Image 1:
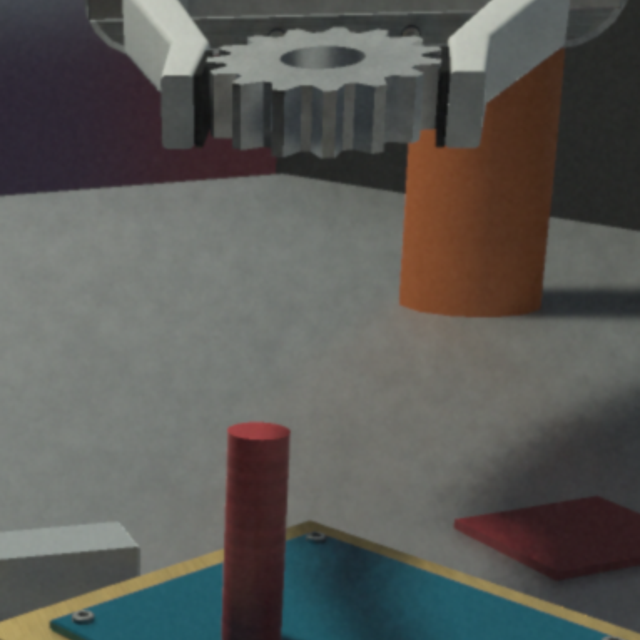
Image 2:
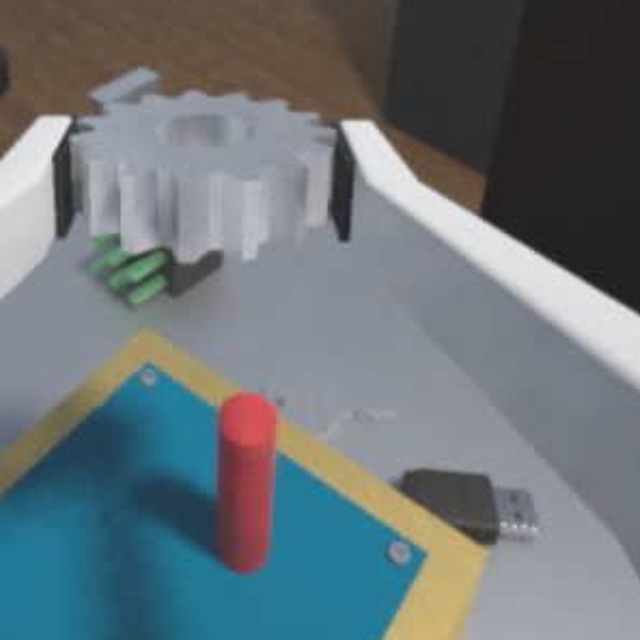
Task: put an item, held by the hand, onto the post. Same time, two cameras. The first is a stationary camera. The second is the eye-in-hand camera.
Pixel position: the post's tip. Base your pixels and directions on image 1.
(258, 430)

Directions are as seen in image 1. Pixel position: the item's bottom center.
(320, 120)

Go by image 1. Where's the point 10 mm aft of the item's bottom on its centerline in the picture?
(322, 70)

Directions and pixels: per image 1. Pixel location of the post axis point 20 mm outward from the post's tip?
(262, 337)

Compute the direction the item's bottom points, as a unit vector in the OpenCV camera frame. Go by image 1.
[0.08, 0.85, 0.52]

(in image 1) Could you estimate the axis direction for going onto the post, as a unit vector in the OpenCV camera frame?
[0.02, 0.95, 0.32]

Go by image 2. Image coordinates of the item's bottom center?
(203, 198)

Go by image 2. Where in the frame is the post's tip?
(247, 417)

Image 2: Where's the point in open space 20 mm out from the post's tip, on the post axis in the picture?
(250, 353)

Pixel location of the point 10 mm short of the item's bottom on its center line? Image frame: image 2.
(204, 143)

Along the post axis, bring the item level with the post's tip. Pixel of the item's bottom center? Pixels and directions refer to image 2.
(203, 435)

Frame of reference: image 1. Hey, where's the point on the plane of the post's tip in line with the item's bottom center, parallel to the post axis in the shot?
(305, 427)

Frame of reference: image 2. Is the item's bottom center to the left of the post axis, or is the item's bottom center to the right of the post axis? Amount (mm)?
9 mm left

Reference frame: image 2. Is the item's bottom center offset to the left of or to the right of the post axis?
left

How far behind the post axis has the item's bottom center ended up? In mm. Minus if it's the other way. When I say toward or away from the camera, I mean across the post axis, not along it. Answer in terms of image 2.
-5

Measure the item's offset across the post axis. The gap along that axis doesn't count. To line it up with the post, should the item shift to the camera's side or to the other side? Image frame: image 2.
the other side

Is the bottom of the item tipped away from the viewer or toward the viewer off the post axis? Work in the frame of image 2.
toward

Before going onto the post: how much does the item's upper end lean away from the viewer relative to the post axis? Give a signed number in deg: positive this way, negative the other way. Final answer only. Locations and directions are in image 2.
13

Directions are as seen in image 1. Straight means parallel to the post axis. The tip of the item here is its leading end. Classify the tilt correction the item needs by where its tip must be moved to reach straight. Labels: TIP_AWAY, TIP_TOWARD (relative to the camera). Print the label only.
TIP_TOWARD

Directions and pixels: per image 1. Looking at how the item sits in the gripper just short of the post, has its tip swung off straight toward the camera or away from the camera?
Its tip has swung 13° away from the camera.
